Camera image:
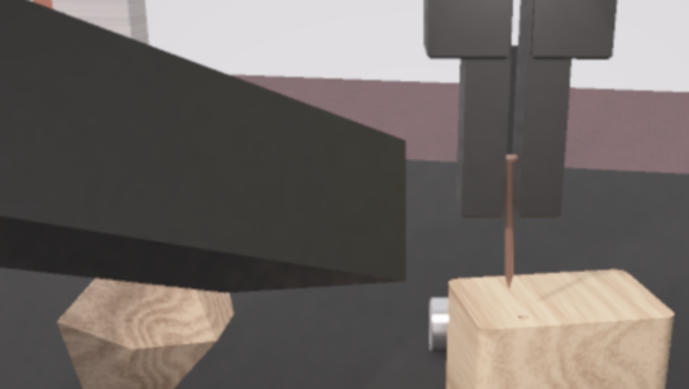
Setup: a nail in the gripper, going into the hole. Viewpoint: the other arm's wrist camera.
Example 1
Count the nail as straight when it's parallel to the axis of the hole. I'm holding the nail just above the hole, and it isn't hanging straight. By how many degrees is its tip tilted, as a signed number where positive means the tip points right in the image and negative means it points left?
2.5°
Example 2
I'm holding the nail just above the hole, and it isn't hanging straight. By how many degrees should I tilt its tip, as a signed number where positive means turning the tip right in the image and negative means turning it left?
-2.5°
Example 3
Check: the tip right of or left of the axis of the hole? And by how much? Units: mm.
Left, 5 mm
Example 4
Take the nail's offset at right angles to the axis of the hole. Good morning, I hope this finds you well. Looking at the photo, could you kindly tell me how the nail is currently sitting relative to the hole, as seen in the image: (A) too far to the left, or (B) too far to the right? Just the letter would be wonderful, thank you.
A
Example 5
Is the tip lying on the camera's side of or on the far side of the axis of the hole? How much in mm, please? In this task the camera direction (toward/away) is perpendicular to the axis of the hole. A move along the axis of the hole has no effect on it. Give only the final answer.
Far side, 1 mm
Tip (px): (508, 288)
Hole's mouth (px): (523, 317)
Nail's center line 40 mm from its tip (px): (509, 164)
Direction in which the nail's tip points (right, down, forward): [0.04, 0.90, 0.44]
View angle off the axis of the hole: 68.8°
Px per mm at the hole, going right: 3.1
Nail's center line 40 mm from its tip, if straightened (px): (515, 163)
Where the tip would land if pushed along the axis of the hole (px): (507, 315)
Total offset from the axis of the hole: 5 mm
